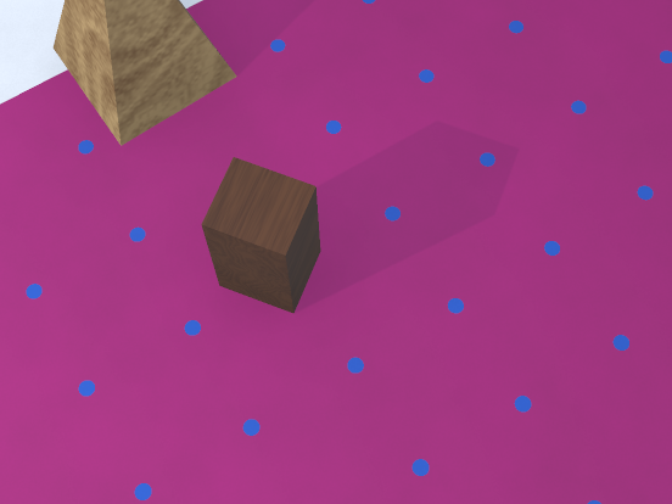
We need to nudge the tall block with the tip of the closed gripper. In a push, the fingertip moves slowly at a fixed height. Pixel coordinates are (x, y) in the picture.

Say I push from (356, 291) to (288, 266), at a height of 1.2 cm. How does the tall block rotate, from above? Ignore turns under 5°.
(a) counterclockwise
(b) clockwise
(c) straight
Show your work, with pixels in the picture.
In the picture, it goes mostly left.
The center of mass is at (265, 238). Projected to the push's height, it's at (268, 257).
The push's line passes through the center of mass.
Pushing left, through the center of mass, slides it with almost no turn.
Answer: c
